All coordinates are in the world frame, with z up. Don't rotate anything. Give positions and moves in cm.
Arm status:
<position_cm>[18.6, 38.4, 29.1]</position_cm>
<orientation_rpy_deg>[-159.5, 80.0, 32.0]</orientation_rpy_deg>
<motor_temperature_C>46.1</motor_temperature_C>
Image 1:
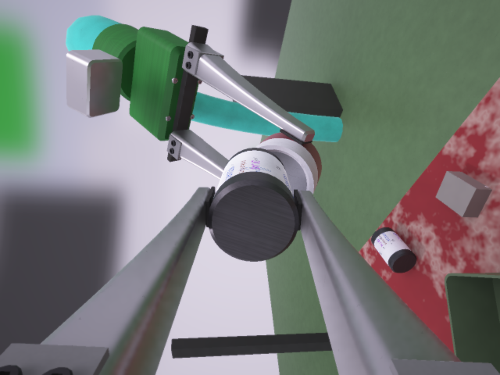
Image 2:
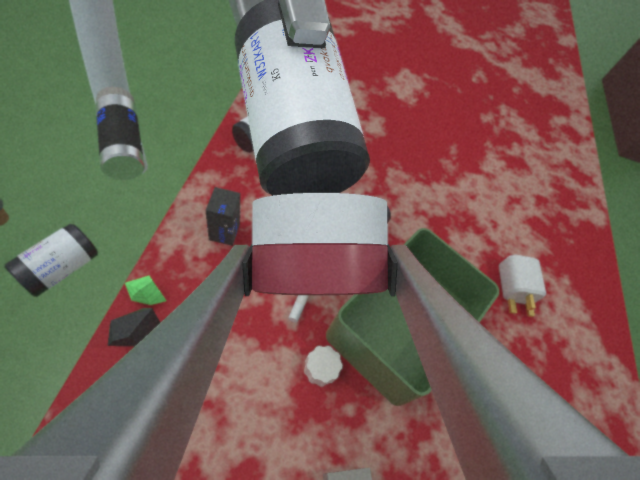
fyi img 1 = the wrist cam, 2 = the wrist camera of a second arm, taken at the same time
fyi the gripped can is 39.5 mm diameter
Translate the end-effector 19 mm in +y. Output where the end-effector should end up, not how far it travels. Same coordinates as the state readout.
[18.6, 40.3, 29.1]
